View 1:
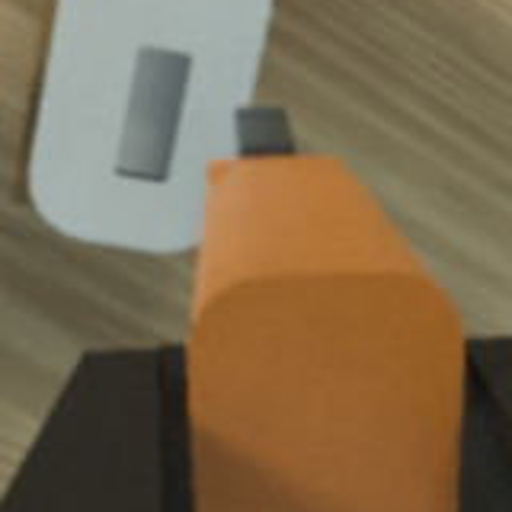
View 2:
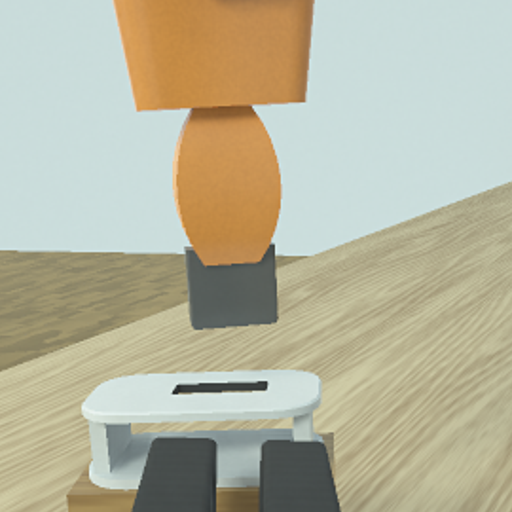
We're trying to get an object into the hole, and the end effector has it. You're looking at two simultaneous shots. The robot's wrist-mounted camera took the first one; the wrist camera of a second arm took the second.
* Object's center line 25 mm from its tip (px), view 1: (275, 247)
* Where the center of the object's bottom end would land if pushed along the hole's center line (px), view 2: (236, 368)
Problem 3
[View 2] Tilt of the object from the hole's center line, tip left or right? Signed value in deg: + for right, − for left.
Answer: 0
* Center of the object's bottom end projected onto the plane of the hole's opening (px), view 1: (255, 146)
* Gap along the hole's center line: 9 mm
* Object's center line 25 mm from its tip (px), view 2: (225, 194)
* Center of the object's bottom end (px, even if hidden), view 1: (260, 170)
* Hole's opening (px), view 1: (152, 115)
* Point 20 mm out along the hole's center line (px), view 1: (154, 168)
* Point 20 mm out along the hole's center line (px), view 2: (213, 281)
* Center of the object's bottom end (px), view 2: (233, 323)
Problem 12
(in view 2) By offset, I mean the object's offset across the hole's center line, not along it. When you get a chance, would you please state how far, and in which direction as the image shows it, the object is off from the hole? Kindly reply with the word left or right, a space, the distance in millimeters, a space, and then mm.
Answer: right 3 mm
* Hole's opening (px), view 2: (220, 387)
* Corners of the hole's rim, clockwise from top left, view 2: (176, 384), (268, 381), (266, 391), (170, 394)
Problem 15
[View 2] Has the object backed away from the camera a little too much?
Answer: Yes
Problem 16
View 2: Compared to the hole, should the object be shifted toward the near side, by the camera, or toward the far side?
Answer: Toward the near side, 13 mm.
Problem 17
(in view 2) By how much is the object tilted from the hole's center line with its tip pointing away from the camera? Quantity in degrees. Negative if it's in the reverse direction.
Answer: 0
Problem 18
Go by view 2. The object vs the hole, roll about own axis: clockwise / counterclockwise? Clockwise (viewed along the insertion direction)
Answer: Counterclockwise
